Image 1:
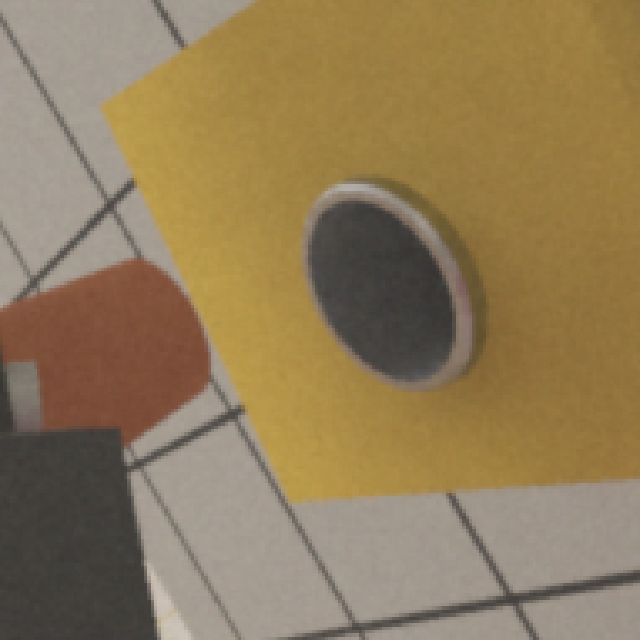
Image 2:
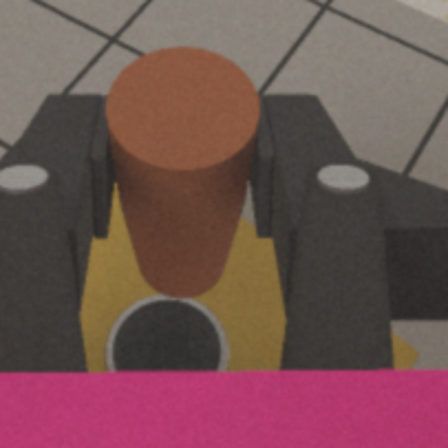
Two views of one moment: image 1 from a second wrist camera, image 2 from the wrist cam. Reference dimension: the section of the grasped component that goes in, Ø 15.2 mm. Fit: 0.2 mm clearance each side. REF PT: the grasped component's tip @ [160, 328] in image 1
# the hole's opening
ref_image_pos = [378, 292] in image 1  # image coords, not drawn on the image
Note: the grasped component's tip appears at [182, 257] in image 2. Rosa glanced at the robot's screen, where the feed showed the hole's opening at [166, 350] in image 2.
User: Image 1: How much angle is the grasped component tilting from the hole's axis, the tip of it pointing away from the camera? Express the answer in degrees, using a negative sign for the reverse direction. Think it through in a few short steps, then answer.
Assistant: If it were straight, the grasped component would be seen about 61° from end-on
It's seen about 61° from end-on
Its tail end leans 61 - 61 = 0°
=> 0
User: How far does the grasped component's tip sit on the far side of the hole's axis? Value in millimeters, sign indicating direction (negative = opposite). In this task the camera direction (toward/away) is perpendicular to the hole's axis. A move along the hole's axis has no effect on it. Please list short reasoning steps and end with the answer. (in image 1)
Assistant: Image 1: tip at [160, 328], hole at [378, 292]
Image 2: tip at [182, 257], hole at [166, 350]
Let g be the gap along the axis, d the offset away from image 1's camera, and s the offset downward in image 1
s ≈ -5.6 mm
In image 1 it looks 14.9 mm out along the axis: 0.81 g + 0.59 d + 0.02 s = 14.9
In image 2 it looks 2.3 mm across the axis (right is positive): -0.8 d - 0.6 s = 2.3
Solving: g = 17.6 mm, d = 1.3 mm
=> 1.3
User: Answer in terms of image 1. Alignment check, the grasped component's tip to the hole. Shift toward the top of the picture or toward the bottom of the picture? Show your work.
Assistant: Tip at [160, 328], hole at [378, 292]
Gap along the axis ≈ 17.6 mm
Pushed straight in, it lands at [334, 235]
Its miss has a component of 70.9 px toward the top of the picture
Scale that way ≈ 12.6 px/mm
Offset = 70.9 / 12.6 = 5.6 mm
=> down
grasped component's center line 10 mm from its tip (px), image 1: [54, 385]
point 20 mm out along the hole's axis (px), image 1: [179, 403]
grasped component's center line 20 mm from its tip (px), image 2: [182, 176]
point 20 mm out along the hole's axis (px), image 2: [165, 287]
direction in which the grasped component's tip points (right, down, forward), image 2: [-0.03, 0.62, 0.79]
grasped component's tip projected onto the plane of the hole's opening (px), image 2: [181, 314]
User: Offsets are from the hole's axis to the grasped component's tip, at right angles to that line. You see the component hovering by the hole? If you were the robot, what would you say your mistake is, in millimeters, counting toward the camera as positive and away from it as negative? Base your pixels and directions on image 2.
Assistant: -5.4 mm
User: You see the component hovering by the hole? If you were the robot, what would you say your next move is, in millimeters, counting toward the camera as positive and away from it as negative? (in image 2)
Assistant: +5.4 mm
